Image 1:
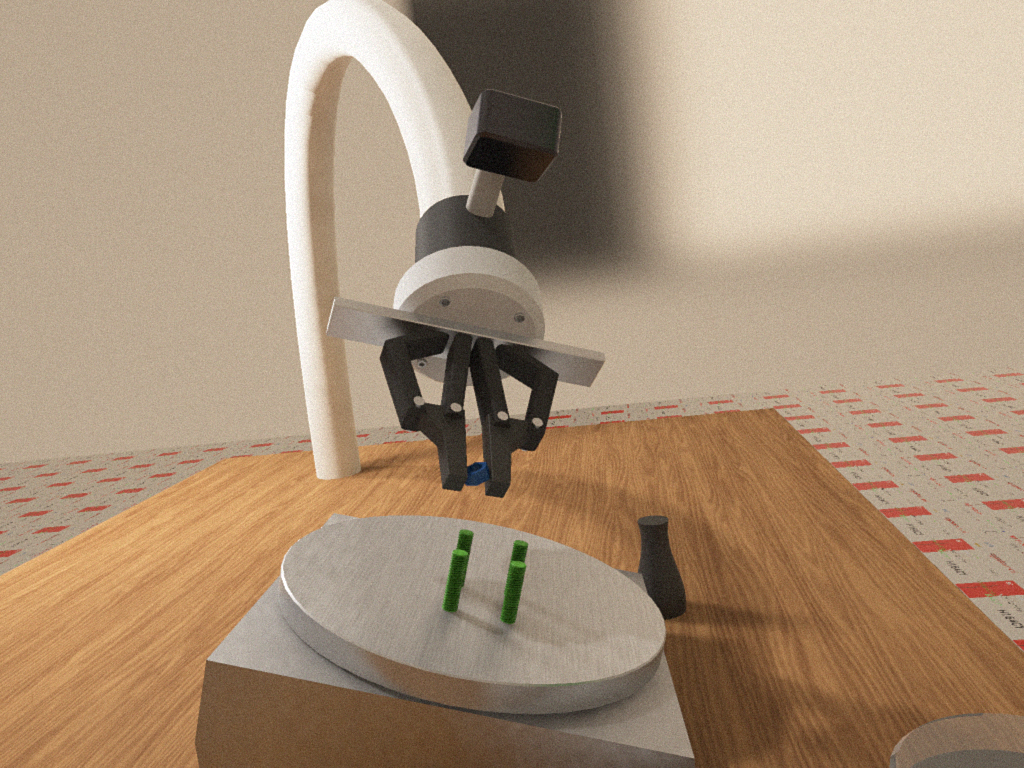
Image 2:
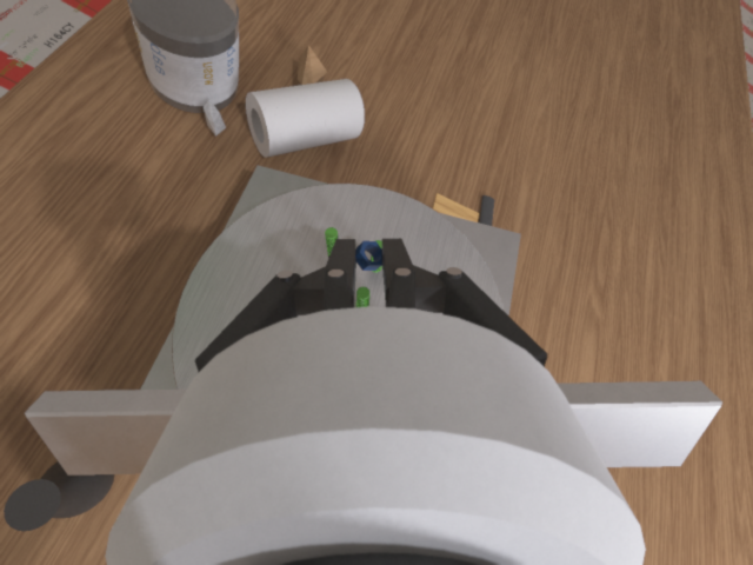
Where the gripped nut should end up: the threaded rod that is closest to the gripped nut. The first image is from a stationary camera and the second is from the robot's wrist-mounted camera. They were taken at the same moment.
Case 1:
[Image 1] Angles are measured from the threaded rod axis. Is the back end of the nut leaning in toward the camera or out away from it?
toward

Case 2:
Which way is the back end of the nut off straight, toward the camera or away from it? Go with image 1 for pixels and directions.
Toward the camera, by 11°.

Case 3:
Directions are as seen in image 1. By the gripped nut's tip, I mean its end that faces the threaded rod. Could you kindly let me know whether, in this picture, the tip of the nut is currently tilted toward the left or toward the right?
The tip is tilted toward the right.

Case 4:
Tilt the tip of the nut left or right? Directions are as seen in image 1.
Left

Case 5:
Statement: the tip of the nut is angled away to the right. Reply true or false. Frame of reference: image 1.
true

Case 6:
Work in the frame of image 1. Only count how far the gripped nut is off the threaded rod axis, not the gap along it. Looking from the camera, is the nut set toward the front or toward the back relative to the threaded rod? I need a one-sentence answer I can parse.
It is set toward the front.

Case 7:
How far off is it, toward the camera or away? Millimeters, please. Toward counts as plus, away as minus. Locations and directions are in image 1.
+4.0 mm

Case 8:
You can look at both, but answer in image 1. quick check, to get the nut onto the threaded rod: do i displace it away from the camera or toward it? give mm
away from the camera, 4.0 mm

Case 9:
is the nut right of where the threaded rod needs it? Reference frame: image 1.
yes
